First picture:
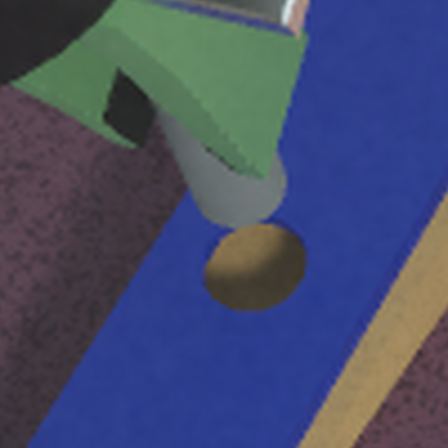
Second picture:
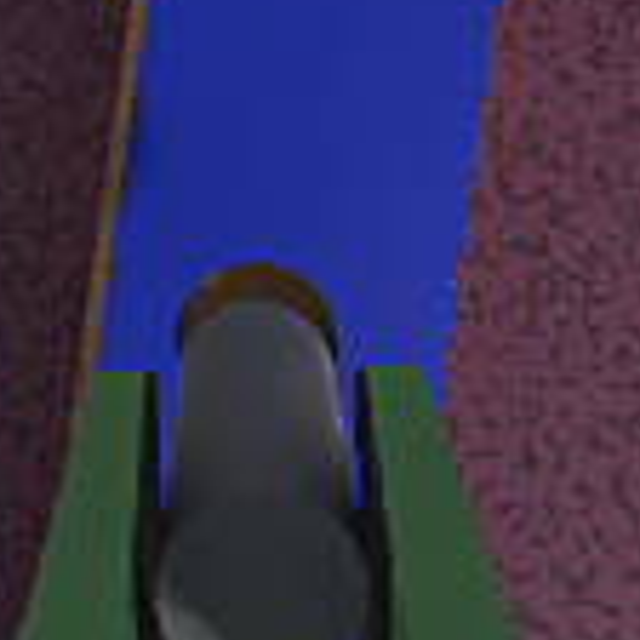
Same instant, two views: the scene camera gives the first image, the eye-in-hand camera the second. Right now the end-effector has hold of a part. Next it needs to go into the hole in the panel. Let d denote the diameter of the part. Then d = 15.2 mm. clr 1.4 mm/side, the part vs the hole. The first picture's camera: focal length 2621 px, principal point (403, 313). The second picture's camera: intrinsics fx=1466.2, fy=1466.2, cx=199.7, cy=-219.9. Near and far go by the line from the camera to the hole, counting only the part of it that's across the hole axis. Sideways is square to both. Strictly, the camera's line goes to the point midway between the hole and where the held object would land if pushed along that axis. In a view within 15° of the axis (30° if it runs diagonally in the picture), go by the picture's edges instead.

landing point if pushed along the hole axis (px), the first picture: (261, 242)
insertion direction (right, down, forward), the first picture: [0.12, 0.42, 0.90]
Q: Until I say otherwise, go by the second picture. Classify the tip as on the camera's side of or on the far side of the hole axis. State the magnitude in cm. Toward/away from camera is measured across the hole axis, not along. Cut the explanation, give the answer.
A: camera's side, 0.40 cm
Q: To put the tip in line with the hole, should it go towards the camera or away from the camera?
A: away
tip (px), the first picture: (239, 185)
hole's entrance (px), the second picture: (254, 343)
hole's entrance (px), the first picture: (253, 263)
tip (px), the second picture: (255, 379)
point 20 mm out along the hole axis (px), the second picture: (256, 418)
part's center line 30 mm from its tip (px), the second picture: (260, 539)
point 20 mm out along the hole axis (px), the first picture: (231, 208)
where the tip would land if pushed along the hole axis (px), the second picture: (253, 307)
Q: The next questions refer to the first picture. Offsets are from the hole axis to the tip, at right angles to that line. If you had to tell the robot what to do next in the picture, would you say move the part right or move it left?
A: I'd say move it left.
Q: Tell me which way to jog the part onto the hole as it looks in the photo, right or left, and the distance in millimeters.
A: Left, 2.5 millimeters
